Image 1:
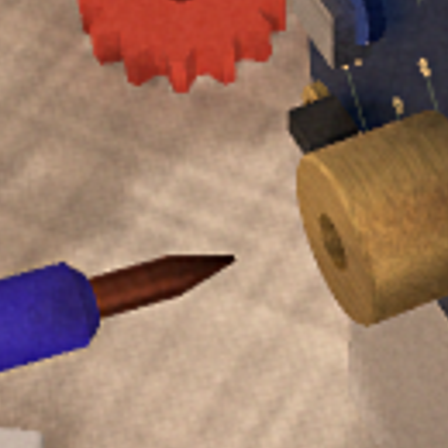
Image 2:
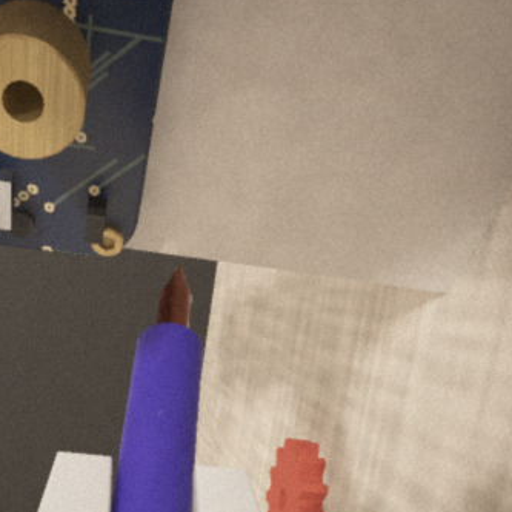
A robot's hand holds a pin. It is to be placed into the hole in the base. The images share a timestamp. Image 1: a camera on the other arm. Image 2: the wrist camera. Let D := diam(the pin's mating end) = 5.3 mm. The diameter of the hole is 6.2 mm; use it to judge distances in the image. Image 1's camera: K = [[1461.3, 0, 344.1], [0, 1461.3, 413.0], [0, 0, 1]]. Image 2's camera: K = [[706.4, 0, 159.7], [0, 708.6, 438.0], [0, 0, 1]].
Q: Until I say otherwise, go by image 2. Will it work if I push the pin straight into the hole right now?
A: No. Swing the pin's tail end 5 degrees right, pivoting on its leading end. Move the pin 27.3 mm left and 24.2 mm toward the camera. Then slide it straight in.
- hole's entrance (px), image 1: (332, 243)
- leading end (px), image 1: (234, 258)
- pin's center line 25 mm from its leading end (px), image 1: (37, 315)
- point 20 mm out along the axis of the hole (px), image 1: (146, 314)
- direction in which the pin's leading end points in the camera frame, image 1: [0.91, -0.30, 0.29]
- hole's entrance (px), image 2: (23, 102)
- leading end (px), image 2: (179, 267)
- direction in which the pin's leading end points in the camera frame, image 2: [0.09, -0.77, 0.63]
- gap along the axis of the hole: 2.1 mm
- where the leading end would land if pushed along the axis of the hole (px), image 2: (179, 260)
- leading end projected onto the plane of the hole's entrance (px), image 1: (250, 252)
